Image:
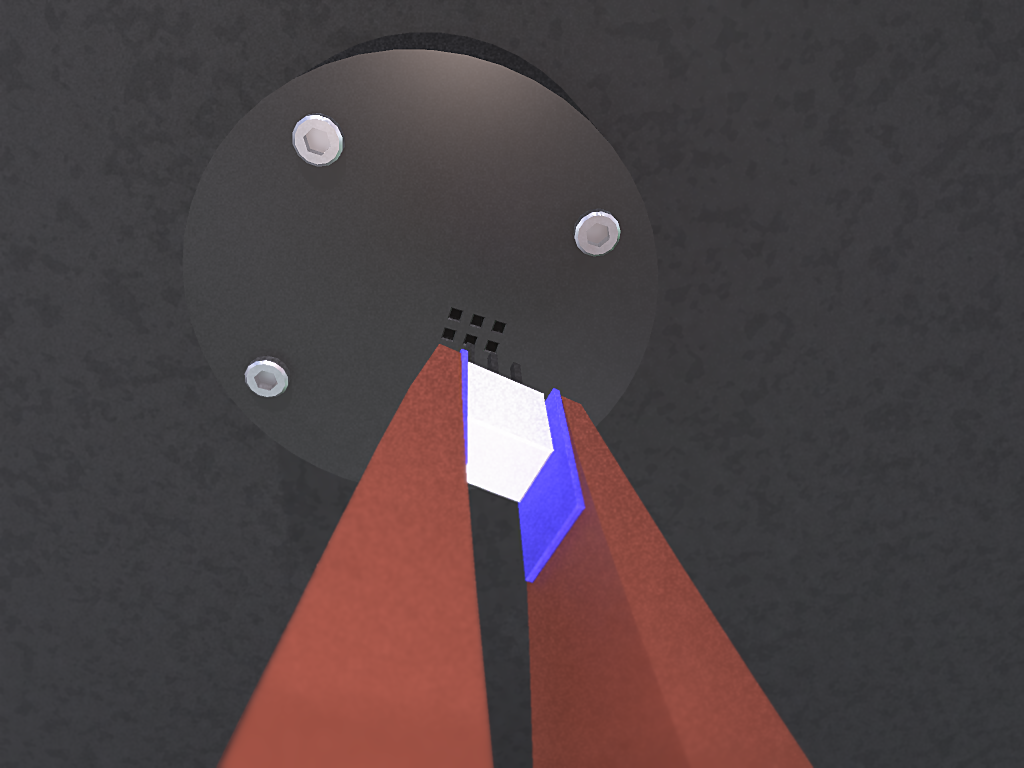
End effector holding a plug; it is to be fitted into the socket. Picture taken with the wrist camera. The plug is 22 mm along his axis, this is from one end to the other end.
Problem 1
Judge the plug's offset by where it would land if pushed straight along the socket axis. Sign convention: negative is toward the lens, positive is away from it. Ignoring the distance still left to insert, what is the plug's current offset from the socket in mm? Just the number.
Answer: -1
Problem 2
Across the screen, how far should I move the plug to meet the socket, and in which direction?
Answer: 2 mm to the left
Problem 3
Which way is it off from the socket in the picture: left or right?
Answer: Right
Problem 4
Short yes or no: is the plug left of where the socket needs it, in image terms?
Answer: No
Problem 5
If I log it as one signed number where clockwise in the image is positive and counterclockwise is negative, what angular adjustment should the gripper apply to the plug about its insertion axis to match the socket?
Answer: -8°
